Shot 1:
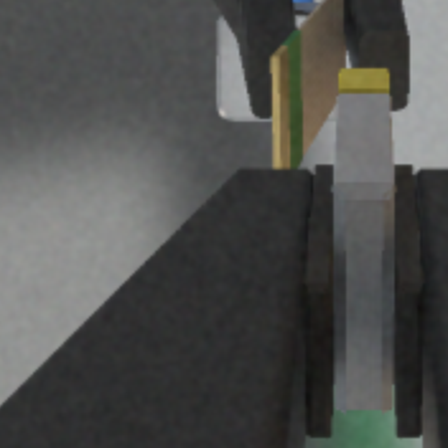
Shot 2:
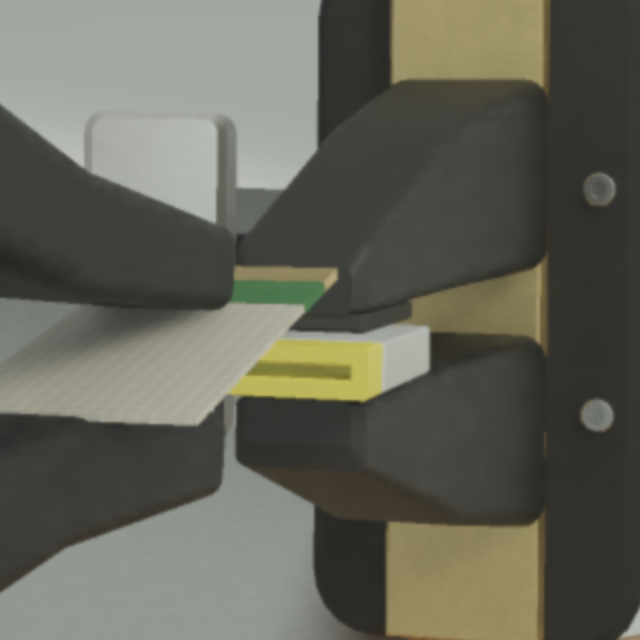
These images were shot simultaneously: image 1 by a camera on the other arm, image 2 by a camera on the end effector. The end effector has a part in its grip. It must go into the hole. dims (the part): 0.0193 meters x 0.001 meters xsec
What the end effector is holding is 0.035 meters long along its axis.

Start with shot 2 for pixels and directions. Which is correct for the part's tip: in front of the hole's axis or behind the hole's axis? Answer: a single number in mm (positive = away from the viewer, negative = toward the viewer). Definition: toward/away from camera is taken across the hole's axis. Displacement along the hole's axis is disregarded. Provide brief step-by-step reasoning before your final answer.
Tip at (234, 271), hole at (256, 369)
Gap along the axis ≈ 17.6 mm
Pushed straight in, it lands at (300, 260)
Its miss has a component of 68.8 px toward the viewer
Scale that way ≈ 9.3 px/mm
Offset = 68.8 / 9.3 = 7.4 mm
Answer: -7.4

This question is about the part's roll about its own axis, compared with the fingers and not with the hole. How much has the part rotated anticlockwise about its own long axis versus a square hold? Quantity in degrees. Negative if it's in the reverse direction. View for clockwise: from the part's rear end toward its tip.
1

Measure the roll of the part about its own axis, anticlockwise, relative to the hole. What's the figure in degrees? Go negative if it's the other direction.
0

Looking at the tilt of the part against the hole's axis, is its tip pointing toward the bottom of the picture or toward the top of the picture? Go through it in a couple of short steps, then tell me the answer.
Tip at (234, 271)
30 mm back along its center line: (98, 389)
If it were straight, that would be at (79, 297)
The difference has a component of 93.2 px toward the bottom of the picture
At about 13.65 px/mm, that's 93.2 / 13.65 = 6.8 mm
Its rear end leans asin(6.8 / 30) = 13° that way, so its tip points toward the top of the picture
Answer: up

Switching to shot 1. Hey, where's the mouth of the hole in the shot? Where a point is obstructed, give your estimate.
(364, 166)

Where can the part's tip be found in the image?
(276, 127)

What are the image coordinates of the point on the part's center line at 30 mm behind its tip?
(335, 45)

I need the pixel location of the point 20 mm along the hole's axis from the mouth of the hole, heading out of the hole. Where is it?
(364, 86)

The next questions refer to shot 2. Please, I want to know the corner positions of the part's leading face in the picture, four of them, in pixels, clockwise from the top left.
(134, 264), (336, 268), (337, 278), (134, 274)

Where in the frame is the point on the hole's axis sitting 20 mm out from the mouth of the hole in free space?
(175, 396)

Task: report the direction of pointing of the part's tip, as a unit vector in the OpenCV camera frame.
[0.21, -0.23, 0.95]

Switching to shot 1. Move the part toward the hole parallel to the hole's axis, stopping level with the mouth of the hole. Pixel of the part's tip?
(263, 202)

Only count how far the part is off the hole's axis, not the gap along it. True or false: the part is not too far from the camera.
False

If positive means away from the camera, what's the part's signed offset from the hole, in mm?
+5.7 mm

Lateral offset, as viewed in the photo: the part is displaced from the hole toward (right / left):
Left
